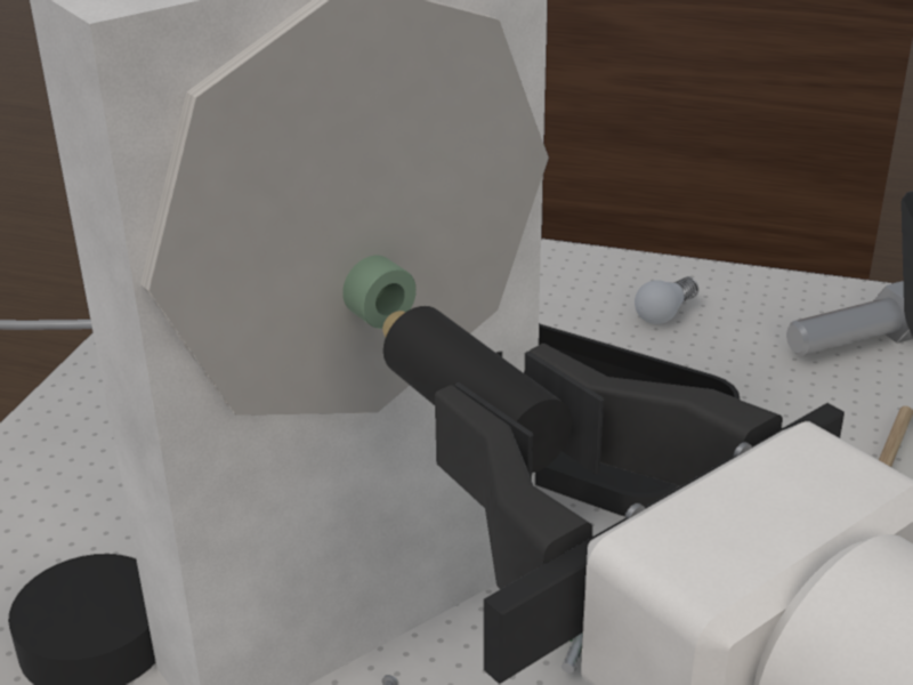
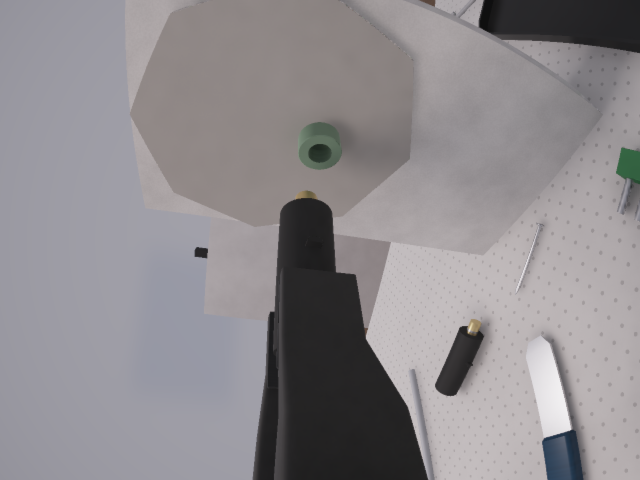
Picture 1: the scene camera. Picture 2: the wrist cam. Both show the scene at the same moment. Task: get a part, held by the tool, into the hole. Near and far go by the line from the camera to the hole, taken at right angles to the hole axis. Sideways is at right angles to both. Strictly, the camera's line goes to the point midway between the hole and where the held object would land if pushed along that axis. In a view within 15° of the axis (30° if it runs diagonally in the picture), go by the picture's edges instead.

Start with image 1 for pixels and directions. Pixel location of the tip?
(396, 325)

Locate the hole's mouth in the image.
(390, 299)

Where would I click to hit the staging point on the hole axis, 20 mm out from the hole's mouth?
(429, 326)

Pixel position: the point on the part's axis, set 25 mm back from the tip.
(445, 364)

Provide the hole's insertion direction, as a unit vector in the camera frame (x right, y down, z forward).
[-0.60, -0.42, 0.68]

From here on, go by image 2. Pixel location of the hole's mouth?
(319, 153)

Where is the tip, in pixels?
(306, 197)

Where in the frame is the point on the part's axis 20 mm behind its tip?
(306, 235)

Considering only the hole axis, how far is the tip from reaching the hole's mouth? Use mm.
18.8 mm

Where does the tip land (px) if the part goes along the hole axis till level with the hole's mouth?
(306, 169)

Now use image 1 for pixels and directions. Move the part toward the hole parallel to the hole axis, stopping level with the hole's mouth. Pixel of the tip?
(359, 299)

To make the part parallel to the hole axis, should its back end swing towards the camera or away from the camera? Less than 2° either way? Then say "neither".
neither

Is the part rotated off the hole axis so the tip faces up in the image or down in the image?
Up

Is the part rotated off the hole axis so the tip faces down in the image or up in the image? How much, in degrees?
2° up

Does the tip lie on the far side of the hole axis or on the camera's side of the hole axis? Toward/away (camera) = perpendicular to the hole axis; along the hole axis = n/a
Camera's side

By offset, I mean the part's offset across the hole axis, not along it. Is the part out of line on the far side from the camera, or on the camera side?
On the camera side, 10.1 mm.

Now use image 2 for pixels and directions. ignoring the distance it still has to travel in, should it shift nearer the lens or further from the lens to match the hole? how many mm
nearer the lens, 9.3 mm

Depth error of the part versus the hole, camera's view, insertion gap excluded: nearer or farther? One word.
farther
